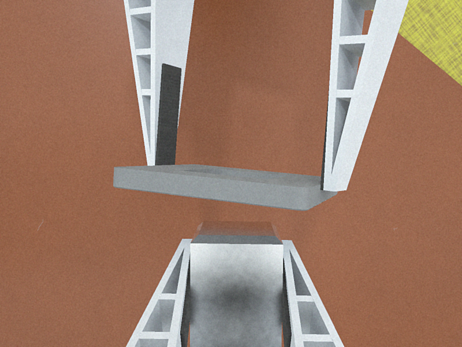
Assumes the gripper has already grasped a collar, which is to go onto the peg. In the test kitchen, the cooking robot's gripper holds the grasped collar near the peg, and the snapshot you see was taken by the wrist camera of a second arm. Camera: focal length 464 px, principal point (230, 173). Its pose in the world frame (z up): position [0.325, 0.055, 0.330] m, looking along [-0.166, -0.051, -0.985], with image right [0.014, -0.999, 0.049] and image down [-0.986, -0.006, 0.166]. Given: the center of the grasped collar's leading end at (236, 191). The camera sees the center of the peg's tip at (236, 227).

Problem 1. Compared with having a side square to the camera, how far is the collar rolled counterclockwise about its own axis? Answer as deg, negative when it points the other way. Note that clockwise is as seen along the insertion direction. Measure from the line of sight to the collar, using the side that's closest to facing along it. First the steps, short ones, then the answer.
Across its leading end, its midline runs from (158, 182) to (325, 201)
Square to the camera, that would run from (148, 184) to (325, 198)
So it's rolled about 20° clockwise
Answer: -20
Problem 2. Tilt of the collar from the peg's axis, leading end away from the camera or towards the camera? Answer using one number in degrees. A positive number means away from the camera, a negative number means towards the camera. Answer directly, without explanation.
-1
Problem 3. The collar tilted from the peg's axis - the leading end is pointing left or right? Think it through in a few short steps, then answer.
Leading end at (236, 191)
10 mm back along its center line: (239, 156)
If it were straight, that would be at (236, 156)
The difference has a component of 2.4 px right
At about 3.51 px/mm, that's 2.4 / 3.51 = 0.7 mm
Its rear end leans asin(0.7 / 10) = 4° that way, so its leading end points left
Answer: left
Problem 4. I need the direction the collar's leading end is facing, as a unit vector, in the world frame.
[-0.99, 0.07, 0.10]
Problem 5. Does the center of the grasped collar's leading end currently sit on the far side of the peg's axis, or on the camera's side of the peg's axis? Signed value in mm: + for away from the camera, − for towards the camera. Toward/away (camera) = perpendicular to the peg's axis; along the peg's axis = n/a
+3.6
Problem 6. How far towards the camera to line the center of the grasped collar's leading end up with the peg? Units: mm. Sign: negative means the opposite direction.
+3.6
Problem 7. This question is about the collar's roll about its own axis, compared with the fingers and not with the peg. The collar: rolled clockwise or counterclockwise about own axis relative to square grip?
counterclockwise
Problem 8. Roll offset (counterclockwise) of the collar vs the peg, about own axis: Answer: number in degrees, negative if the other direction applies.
-20
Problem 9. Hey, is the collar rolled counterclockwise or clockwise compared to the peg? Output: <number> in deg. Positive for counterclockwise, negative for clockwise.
-20
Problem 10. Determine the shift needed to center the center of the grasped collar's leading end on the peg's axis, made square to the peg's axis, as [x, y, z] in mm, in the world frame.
[0.3, 0.0, 3.6]
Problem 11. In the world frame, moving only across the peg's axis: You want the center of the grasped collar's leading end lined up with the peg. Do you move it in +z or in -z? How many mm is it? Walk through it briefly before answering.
Move right ≈ 0.3 mm, along [0.01, -1.00, 0.06]
Move away from the camera ≈ -3.6 mm, along [-0.09, -0.06, -0.99]
z: 0.3 × 0.06 + -3.6 × -0.99 = 3.6 mm
Answer: +z, 3.6 mm
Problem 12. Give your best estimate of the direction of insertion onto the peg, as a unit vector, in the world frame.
[-1.00, 0.00, 0.09]
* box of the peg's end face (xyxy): [198, 220, 275, 235]
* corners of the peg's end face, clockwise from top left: (203, 220), (270, 221), (275, 235), (198, 234)
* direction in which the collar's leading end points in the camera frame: [-0.08, 0.99, 0.06]
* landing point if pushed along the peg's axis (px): (236, 225)
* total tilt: 4°
